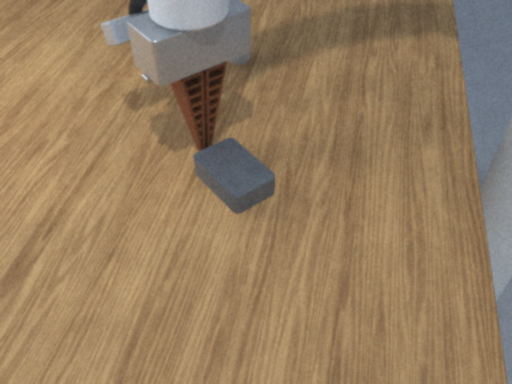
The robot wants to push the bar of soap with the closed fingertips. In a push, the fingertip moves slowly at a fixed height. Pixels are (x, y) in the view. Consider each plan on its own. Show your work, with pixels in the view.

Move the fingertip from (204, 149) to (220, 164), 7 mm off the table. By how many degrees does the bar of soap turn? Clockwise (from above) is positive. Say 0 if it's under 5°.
Center of mass: (233, 174)
The line of the push goes through the center of mass.
That leaves almost no lever to turn it.
Answer: 0

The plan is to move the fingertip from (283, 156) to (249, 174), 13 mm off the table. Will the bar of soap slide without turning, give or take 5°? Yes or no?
Center of mass: (233, 174)
Looking along the push, its line passes 12 mm left of the center of mass.
Pushing on the left turns it clockwise.
Answer: No

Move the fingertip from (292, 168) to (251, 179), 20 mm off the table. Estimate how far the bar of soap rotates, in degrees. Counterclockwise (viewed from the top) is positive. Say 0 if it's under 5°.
Center of mass: (233, 174)
Looking along the push, its line passes 21 mm left of the center of mass.
Pushing on the left turns it clockwise.
Answer: -23

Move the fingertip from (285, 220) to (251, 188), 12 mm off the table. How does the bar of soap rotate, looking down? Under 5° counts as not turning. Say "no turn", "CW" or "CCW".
Center of mass: (233, 174)
Looking along the push, its line passes 1 mm right of the center of mass.
That leaves almost no lever to turn it.
Answer: no turn

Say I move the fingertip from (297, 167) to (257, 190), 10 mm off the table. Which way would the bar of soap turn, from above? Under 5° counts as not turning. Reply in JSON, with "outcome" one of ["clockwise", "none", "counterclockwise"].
Center of mass: (233, 174)
Looking along the push, its line passes 33 mm left of the center of mass.
Pushing on the left turns it clockwise.
Answer: {"outcome": "clockwise"}
